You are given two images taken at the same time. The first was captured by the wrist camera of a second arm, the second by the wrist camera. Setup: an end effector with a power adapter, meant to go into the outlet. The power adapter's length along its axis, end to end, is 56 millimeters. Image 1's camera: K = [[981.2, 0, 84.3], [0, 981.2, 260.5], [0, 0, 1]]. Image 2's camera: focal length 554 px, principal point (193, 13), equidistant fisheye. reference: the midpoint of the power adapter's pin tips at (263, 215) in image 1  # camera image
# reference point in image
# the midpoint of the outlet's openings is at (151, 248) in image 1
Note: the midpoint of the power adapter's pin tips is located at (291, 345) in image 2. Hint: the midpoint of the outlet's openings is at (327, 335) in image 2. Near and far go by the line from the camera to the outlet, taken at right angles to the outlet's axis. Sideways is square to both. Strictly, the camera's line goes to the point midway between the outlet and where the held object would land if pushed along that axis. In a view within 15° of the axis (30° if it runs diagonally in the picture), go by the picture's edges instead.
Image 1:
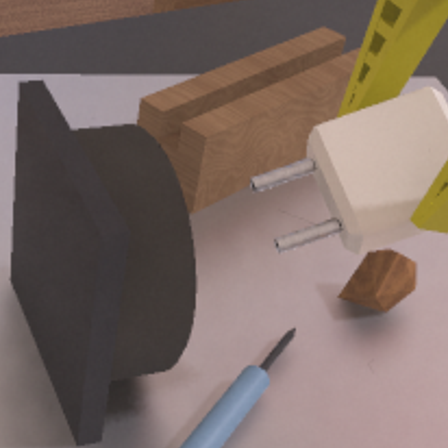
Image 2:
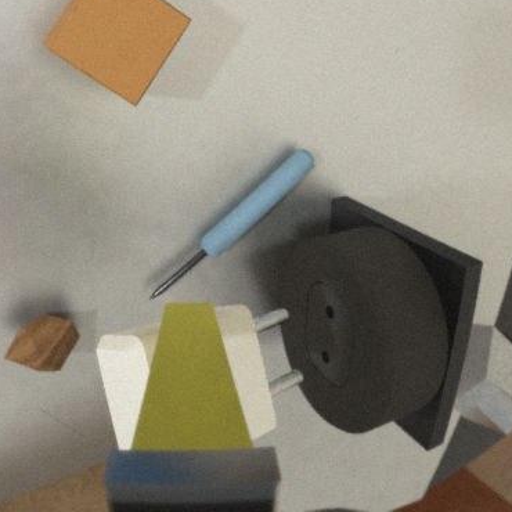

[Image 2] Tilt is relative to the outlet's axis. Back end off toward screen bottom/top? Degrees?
Toward screen bottom, 7.2°
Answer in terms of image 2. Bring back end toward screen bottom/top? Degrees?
Toward screen top, 7.2°
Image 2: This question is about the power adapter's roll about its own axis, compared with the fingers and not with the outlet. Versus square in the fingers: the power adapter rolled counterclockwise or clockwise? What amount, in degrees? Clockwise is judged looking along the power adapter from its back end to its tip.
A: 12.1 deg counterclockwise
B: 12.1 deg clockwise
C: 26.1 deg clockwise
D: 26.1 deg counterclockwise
D
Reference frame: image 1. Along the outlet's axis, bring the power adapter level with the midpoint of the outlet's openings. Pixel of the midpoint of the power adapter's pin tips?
(180, 227)
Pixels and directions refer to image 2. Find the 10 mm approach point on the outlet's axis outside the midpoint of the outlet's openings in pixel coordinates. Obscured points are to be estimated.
(301, 342)
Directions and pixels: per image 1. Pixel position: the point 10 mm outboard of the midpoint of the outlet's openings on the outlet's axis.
(183, 244)
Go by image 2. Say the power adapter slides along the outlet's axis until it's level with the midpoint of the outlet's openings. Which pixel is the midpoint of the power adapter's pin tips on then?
(364, 323)
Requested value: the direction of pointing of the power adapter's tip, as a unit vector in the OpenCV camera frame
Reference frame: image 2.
[0.75, 0.12, 0.65]
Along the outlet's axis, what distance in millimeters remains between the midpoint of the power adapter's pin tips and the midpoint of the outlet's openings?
25 mm
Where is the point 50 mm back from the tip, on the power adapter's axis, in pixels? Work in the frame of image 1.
(439, 155)
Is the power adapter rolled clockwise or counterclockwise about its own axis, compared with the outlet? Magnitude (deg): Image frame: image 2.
Counterclockwise, 27.6 deg
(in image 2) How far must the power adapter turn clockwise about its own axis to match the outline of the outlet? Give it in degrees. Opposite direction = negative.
+27.6
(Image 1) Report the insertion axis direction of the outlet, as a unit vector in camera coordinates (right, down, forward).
[-0.95, 0.13, -0.29]
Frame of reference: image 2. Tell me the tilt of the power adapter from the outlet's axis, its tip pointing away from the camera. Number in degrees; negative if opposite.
+22.1
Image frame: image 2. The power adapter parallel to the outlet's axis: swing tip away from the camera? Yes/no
No
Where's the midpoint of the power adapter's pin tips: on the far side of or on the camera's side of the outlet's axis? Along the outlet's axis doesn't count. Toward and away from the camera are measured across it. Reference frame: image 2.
Camera's side
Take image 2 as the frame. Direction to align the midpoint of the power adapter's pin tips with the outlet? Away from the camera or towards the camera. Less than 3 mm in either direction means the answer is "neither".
Away
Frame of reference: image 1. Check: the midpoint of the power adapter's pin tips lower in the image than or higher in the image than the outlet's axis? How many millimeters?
Higher, 5 mm
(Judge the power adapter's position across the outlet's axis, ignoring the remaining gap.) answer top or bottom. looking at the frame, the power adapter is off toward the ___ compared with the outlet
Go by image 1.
top
